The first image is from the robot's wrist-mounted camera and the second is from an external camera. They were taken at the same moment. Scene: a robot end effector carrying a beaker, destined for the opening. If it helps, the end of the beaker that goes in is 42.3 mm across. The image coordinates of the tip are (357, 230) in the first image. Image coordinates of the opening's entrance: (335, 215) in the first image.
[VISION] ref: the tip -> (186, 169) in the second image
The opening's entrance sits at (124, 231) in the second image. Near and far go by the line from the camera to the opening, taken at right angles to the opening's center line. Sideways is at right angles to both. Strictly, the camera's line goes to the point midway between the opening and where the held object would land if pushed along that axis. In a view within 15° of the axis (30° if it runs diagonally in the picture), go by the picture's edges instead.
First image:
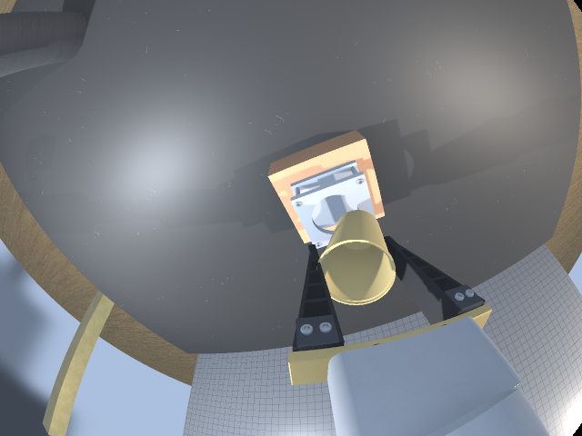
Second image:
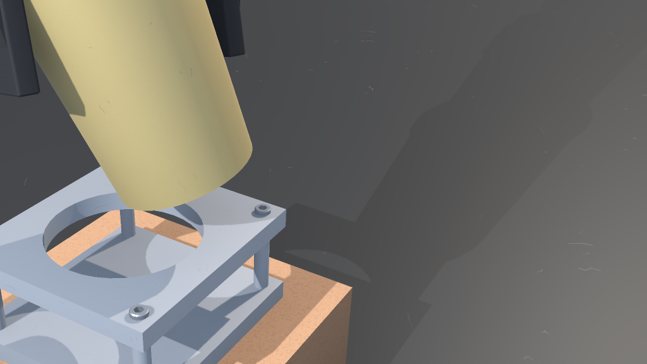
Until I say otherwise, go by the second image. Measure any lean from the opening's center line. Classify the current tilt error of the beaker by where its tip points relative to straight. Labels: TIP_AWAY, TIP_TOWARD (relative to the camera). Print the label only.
TIP_TOWARD

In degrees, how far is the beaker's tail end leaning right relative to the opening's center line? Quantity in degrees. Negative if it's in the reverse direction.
-20.5

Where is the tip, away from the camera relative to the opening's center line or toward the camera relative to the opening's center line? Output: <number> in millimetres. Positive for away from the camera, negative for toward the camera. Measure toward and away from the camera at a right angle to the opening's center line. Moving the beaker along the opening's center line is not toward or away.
+4.2

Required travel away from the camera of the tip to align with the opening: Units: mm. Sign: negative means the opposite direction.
-4.2
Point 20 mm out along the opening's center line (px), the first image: (339, 228)
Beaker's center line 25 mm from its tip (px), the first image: (357, 243)
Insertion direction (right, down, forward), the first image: [0.02, -0.58, 0.81]
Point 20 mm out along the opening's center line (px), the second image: (120, 174)
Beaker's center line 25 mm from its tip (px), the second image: (153, 97)
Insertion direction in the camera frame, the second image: [-0.05, 0.87, 0.50]
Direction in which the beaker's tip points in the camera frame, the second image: [0.31, 0.83, 0.47]
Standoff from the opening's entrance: 18.1 mm
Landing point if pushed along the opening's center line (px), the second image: (187, 220)
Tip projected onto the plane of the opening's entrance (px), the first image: (353, 219)

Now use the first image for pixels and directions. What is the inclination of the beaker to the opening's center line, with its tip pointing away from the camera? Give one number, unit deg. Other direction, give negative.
+18.5

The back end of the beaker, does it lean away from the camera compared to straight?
No
